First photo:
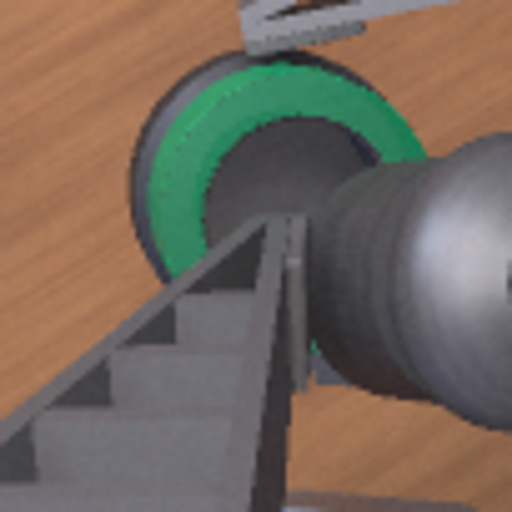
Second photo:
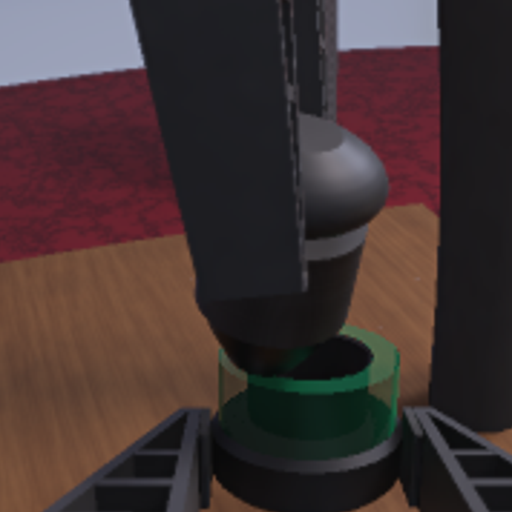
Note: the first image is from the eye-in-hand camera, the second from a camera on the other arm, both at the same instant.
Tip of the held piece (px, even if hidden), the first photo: (356, 279)
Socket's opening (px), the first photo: (301, 215)
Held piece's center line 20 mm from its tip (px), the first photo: (444, 281)
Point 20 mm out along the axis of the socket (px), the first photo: (338, 247)
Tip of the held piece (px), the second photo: (262, 352)
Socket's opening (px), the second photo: (309, 353)
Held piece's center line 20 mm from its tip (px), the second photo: (279, 257)
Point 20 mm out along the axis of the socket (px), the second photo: (312, 245)
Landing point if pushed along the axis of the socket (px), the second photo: (262, 363)
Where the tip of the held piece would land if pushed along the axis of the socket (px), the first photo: (352, 276)
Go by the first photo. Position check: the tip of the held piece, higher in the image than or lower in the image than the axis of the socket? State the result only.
Lower
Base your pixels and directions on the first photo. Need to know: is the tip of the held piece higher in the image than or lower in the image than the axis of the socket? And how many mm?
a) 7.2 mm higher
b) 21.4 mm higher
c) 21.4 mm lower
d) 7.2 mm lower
d
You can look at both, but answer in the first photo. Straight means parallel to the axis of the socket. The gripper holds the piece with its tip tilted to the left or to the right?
The tip is tilted to the left.
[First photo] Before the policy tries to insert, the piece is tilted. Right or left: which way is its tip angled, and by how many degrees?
Left, 14 degrees
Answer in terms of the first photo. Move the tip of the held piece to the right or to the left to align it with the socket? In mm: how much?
6.0 mm left
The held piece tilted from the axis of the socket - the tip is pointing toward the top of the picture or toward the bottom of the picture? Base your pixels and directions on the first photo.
Down
